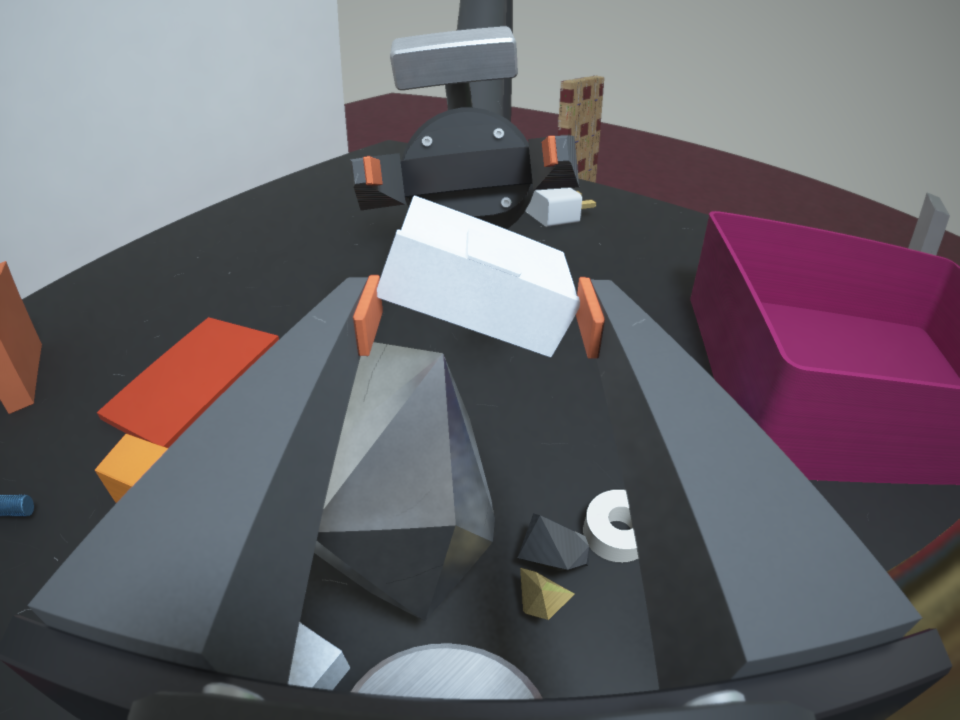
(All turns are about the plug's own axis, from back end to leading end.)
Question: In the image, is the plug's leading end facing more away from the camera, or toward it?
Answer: away
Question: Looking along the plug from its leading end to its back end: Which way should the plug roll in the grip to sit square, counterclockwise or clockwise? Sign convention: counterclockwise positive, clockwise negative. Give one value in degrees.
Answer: -22
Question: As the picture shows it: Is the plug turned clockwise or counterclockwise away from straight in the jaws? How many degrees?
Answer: 22° clockwise
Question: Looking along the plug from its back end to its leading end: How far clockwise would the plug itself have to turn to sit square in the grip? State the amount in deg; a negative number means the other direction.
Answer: -22
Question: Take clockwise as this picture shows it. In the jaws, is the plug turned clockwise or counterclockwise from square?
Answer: clockwise
